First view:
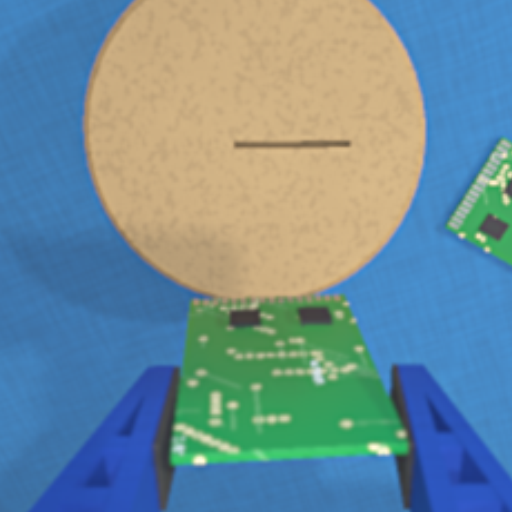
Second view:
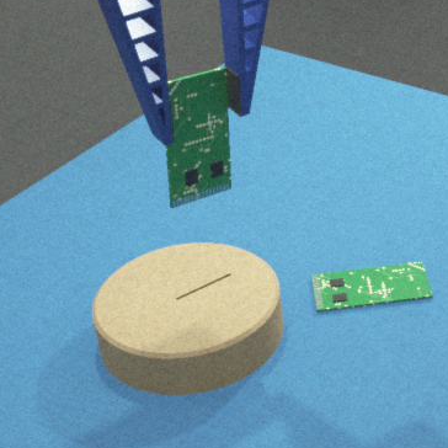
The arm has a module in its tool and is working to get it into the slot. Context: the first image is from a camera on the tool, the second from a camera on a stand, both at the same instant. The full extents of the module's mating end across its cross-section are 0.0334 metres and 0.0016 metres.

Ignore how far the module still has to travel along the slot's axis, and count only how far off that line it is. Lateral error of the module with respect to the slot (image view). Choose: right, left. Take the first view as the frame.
Left
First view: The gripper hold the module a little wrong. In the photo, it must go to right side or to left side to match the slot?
Right side
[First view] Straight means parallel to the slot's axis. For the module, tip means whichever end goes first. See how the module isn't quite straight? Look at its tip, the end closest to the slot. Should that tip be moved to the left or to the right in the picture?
Right
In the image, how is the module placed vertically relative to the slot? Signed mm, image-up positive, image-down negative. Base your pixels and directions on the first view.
-22.7 mm
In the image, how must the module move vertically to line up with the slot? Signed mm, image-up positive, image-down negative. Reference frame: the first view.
+22.7 mm
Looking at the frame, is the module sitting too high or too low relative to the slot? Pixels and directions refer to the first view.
Too low
